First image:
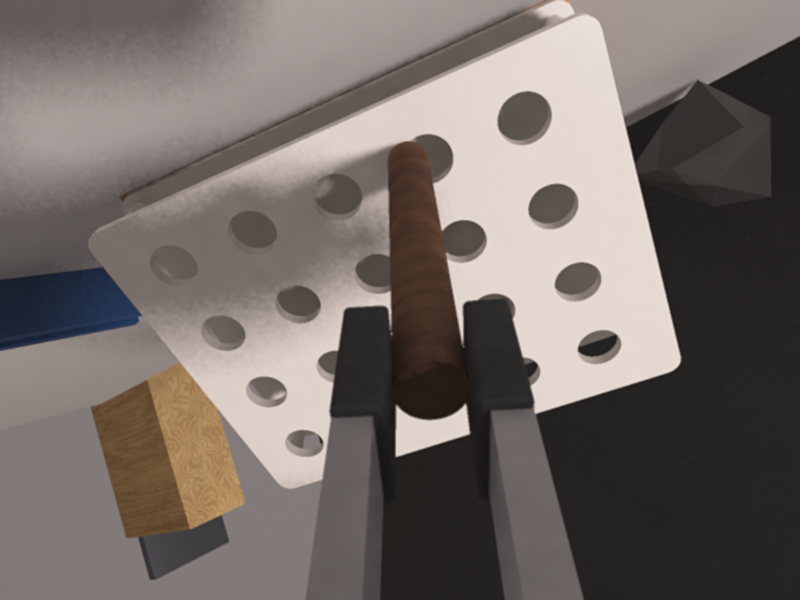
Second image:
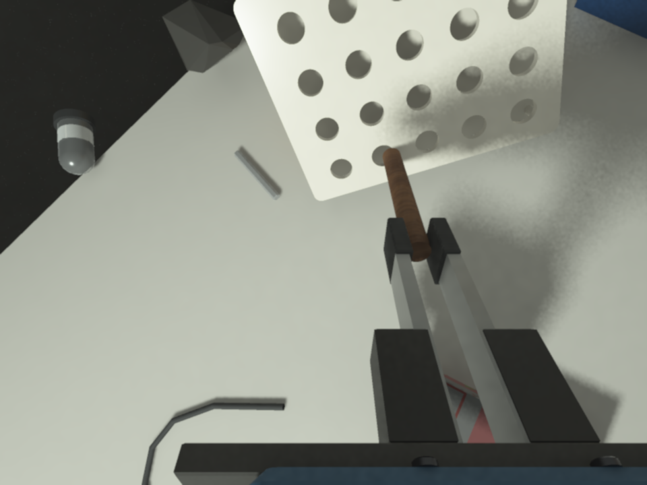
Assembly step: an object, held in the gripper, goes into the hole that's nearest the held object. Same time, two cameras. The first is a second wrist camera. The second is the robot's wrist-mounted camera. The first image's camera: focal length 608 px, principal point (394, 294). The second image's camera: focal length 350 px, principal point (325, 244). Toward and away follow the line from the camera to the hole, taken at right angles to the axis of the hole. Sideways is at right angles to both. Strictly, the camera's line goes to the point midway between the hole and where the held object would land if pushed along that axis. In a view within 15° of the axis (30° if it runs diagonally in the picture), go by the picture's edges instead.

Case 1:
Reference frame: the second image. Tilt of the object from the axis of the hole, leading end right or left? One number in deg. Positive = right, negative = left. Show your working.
Leading end at (391, 156)
50 mm back along its center line: (404, 202)
If it were straight, that would be at (405, 202)
The difference has a component of 1.6 px left
At about 2.22 px/mm, that's 1.6 / 2.22 = 0.7 mm
Its tail end leans asin(0.7 / 50) = 1° that way, so its leading end points right
=> +1
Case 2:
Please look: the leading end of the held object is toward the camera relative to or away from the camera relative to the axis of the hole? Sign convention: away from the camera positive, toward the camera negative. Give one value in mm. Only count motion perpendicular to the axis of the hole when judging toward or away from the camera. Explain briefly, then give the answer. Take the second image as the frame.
The second image: leading end at (391, 156), hole at (383, 155)
The first image: leading end at (408, 161), hole at (427, 159)
Let g be the gap along the axis, d the offset away from the second image's camera, and s the offset to the right in the second image
s ≈ 4.5 mm
In the second image it looks 1.6 mm out along the axis: 0.44 g + 0.9 d - 0.02 s = 1.6
In the first image it looks -0.4 mm out along the axis: 0.35 g - 0.9 d + 0.26 s = -0.4
Solving: g = 0.2 mm, d = 1.8 mm
=> +1.8
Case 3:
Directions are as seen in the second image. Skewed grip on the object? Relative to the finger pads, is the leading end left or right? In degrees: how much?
2 degrees right
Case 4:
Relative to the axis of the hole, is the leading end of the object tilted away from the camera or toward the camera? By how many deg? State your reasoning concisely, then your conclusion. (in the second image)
If it were straight, the object would be seen about 27° from end-on
It's seen about 26° from end-on
Its tail end leans 27 - 26 = 1° toward the camera, so its leading end points away from the camera
=> 1 degree away
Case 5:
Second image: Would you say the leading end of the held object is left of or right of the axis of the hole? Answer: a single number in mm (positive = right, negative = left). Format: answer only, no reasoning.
+4.5
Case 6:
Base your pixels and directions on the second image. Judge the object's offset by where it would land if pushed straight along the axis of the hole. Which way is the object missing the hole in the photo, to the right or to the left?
It's missing it to the right.
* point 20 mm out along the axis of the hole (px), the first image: (431, 191)
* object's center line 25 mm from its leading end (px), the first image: (412, 202)
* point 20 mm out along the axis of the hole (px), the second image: (387, 172)
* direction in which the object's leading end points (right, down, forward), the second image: [0.03, -0.63, 0.78]
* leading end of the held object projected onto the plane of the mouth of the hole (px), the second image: (391, 156)
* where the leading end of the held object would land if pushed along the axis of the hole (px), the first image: (408, 160)
